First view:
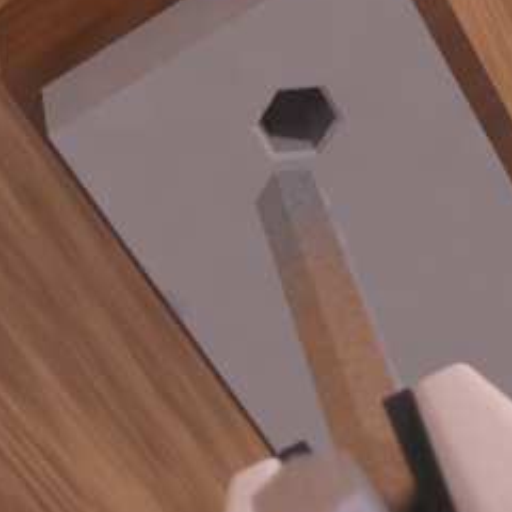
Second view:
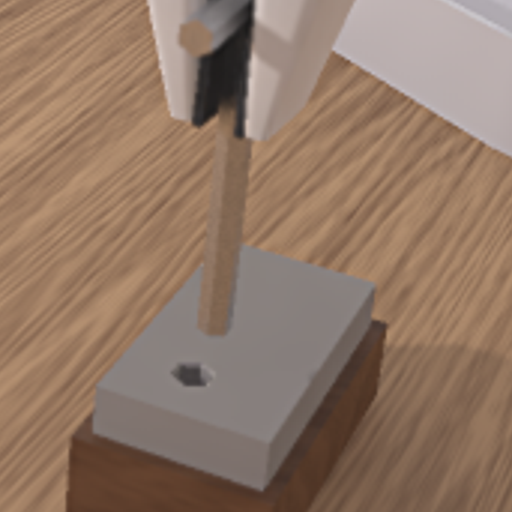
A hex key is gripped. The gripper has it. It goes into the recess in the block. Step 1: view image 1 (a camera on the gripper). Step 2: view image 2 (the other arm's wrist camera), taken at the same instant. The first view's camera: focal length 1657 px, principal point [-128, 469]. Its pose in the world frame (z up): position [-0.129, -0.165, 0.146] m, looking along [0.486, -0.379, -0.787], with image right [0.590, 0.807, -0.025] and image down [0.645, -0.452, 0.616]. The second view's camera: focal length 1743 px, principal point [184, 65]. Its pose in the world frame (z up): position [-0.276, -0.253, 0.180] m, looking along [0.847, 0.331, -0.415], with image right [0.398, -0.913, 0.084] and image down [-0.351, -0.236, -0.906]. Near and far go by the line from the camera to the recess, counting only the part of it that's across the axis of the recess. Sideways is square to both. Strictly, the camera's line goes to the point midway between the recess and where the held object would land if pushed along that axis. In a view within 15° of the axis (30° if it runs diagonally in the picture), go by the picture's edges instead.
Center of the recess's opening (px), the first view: [297, 123]
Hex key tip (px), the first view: [290, 195]
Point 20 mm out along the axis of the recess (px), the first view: [347, 251]
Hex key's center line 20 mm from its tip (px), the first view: [342, 341]
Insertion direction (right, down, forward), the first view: [0.02, -0.62, 0.79]
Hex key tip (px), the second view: [213, 329]
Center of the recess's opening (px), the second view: [193, 373]
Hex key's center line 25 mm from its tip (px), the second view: [229, 186]
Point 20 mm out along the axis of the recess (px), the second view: [204, 263]
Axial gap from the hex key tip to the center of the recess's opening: 9.0 mm
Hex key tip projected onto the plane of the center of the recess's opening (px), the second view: [208, 377]
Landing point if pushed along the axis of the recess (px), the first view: [270, 141]
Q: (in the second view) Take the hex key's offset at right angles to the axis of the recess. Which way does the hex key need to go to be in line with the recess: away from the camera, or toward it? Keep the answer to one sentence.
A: It needs to go away from the camera.
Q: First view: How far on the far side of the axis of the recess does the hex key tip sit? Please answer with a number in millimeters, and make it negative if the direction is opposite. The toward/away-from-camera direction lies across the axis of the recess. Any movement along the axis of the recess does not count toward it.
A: 0.7
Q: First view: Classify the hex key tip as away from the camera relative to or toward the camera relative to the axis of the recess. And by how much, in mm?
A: Away, 0.7 mm
